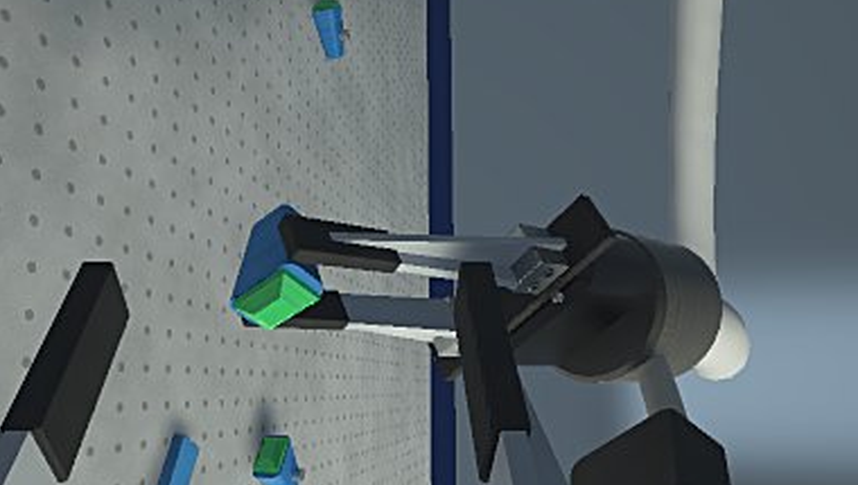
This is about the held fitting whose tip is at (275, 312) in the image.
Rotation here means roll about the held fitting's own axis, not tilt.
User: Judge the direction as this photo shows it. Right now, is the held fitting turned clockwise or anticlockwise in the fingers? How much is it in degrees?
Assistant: 20 degrees clockwise
